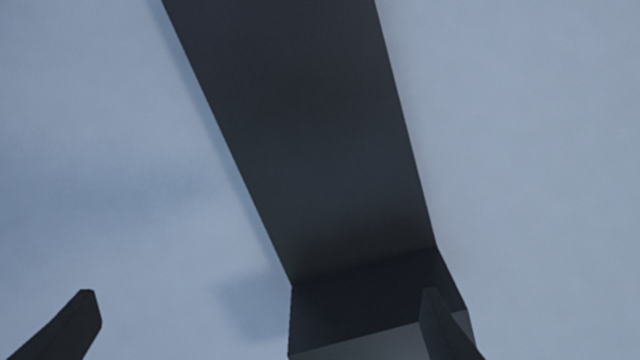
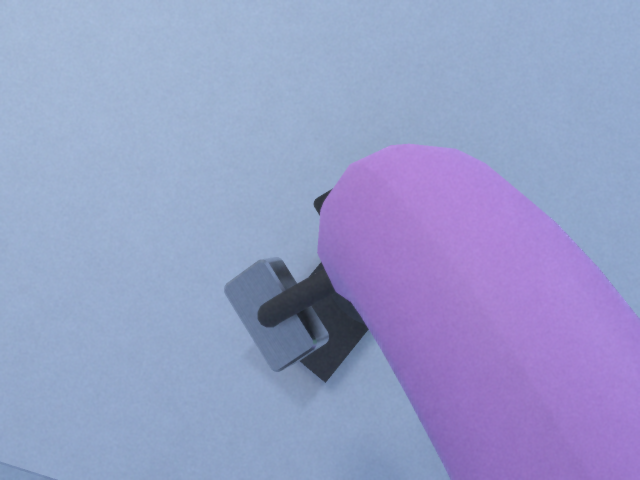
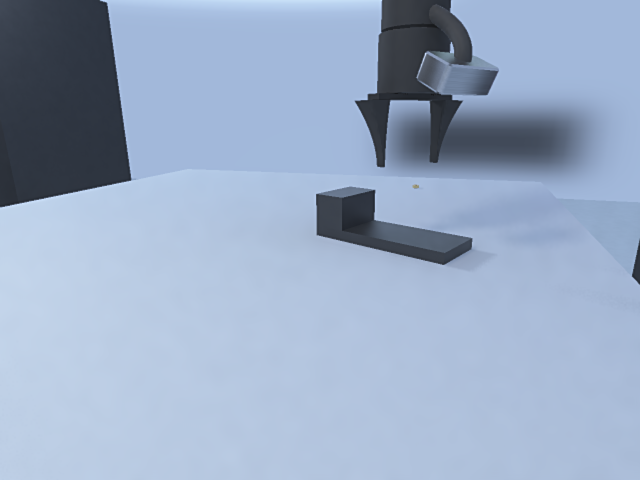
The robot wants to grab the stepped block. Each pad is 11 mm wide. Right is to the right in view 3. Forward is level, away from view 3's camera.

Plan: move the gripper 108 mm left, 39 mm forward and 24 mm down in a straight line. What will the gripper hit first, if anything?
Nothing
